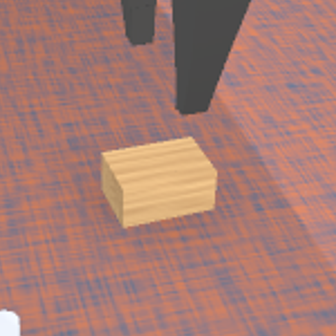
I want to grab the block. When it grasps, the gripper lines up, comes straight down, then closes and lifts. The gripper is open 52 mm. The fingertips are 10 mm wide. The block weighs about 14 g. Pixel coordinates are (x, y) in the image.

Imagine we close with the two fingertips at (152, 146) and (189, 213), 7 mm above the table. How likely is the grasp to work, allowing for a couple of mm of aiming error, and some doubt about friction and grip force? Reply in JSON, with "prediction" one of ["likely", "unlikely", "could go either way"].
{"prediction": "likely"}
